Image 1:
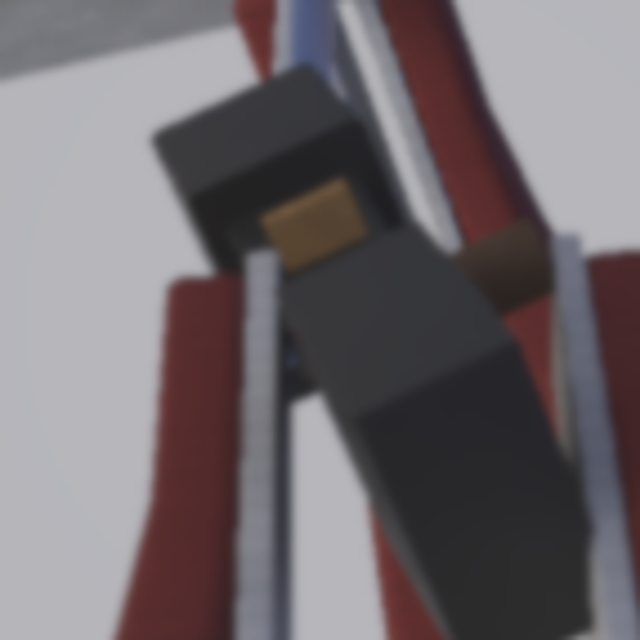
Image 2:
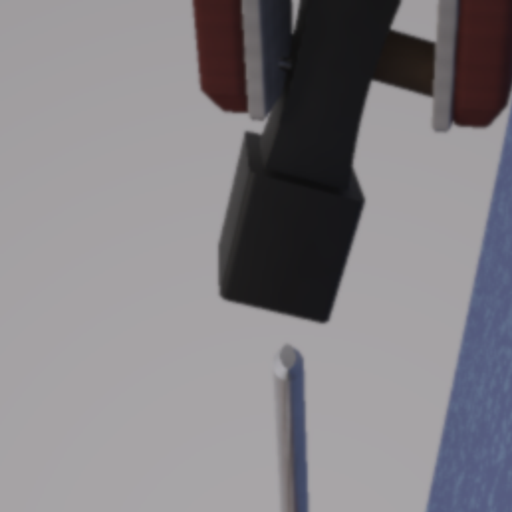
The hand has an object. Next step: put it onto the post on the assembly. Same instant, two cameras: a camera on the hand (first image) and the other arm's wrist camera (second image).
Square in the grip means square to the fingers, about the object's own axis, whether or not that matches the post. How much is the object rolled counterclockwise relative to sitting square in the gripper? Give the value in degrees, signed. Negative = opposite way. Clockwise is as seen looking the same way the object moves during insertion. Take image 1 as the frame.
18
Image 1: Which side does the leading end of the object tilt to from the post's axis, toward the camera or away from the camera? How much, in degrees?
away, 12 deg
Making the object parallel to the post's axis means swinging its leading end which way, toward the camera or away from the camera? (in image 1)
toward
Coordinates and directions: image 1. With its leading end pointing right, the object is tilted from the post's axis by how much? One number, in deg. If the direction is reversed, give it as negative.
-14
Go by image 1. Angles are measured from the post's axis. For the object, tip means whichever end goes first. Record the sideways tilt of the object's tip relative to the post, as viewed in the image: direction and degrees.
Left, 14°
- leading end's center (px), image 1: (274, 197)
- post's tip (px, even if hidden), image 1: (301, 138)
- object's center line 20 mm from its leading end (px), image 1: (363, 327)
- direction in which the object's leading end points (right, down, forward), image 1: [-0.26, -0.37, 0.89]
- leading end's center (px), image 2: (270, 285)
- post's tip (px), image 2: (287, 356)
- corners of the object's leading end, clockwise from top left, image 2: (217, 247), (317, 272), (329, 326), (218, 300)
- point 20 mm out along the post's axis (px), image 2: (278, 145)
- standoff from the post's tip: 7.1 mm
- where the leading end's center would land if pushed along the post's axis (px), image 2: (274, 353)
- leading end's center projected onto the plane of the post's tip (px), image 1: (277, 135)
